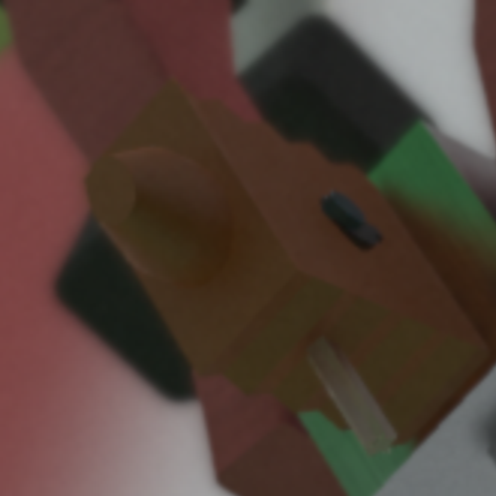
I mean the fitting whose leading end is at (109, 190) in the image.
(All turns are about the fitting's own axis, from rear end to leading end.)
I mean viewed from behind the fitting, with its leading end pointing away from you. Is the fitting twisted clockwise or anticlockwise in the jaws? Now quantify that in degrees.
9° clockwise
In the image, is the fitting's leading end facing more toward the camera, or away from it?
Toward
